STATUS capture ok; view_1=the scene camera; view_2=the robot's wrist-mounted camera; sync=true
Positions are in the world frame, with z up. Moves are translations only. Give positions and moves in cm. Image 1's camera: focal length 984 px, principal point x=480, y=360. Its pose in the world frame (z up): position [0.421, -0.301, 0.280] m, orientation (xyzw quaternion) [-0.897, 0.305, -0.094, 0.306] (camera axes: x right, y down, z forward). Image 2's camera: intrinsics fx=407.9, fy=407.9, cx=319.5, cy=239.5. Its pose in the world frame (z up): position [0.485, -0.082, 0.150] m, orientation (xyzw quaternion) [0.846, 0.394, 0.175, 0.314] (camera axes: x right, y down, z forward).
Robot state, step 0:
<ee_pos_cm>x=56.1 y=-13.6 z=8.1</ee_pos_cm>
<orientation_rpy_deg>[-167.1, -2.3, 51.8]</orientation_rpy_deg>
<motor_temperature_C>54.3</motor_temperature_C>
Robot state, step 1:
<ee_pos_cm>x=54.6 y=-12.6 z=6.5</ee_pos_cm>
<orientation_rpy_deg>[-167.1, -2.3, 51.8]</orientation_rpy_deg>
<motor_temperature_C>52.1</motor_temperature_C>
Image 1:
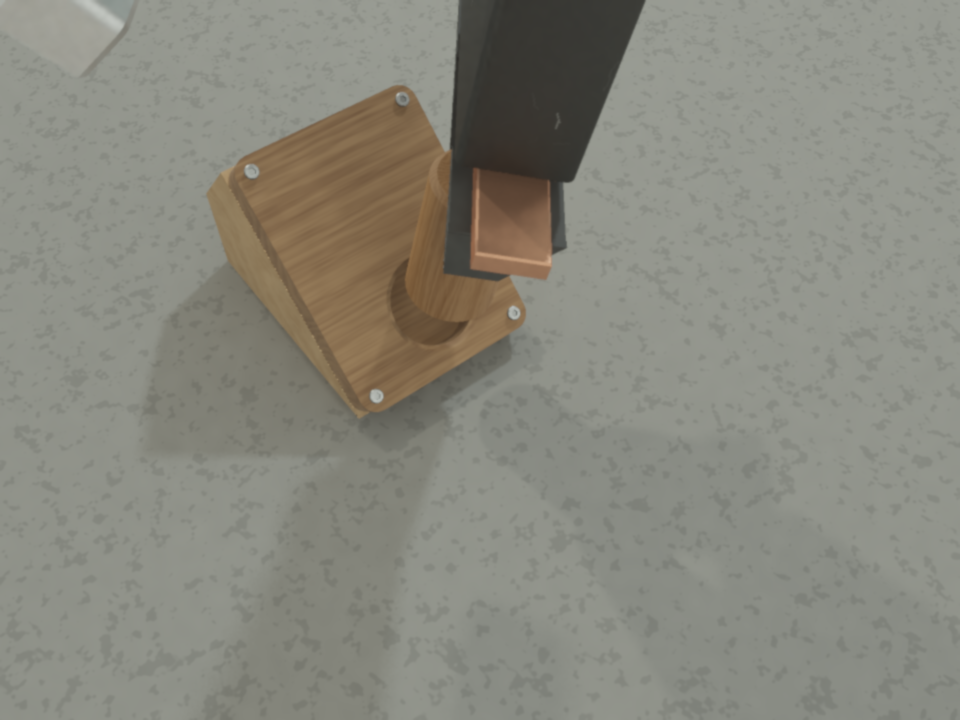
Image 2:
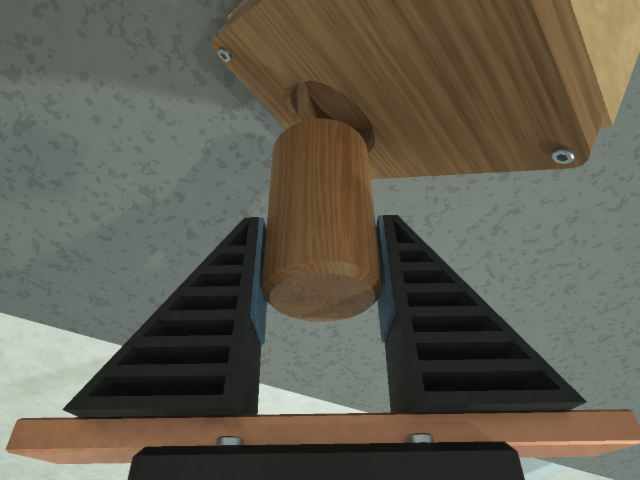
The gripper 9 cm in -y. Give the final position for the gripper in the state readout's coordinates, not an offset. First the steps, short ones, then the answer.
Now at x=54.6 y=-12.6 z=6.5
Move by x=0.0 y=-9.0 z=0.0
x: 54.6 + 0.0 = 54.6
y: -12.6 - 9.0 = -21.6
z: 6.5 + 0.0 = 6.5
So: x=54.6 y=-21.6 z=6.5
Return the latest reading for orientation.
[-167.1, -2.3, 51.8]
